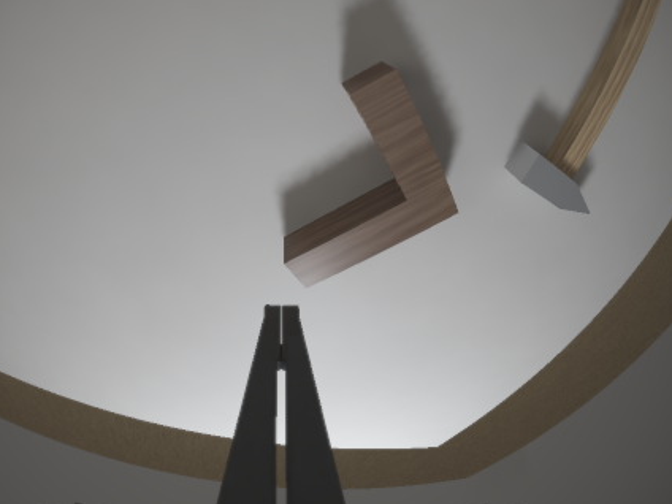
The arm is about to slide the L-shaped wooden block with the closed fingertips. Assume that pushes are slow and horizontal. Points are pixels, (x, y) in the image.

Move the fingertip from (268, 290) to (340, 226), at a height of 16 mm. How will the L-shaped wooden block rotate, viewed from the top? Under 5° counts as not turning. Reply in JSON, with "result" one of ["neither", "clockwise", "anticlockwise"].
{"result": "neither"}
